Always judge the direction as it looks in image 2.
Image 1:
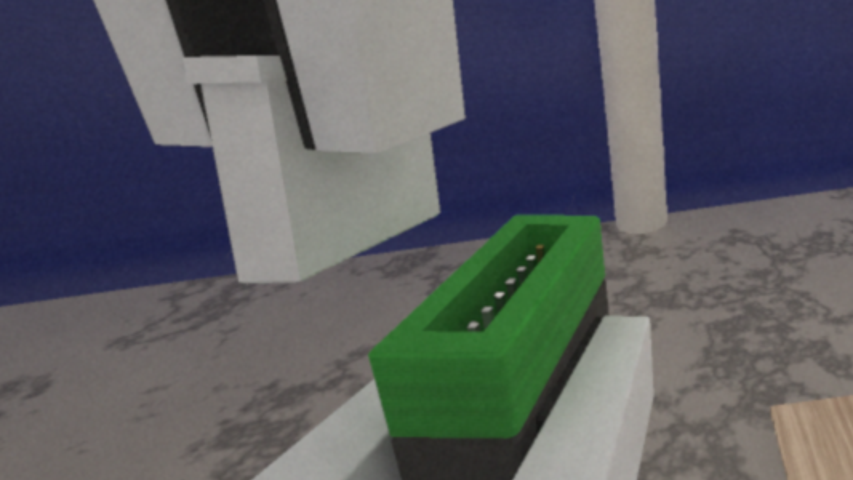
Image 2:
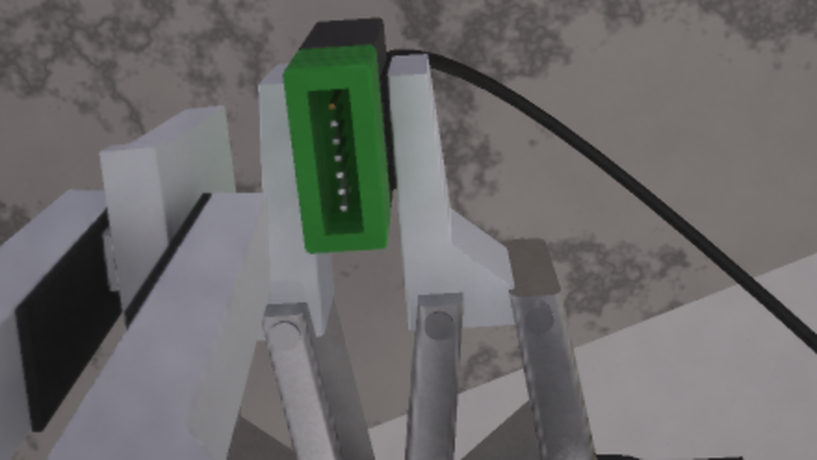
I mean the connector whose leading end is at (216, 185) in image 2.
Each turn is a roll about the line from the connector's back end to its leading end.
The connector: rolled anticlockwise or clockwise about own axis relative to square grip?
Anticlockwise
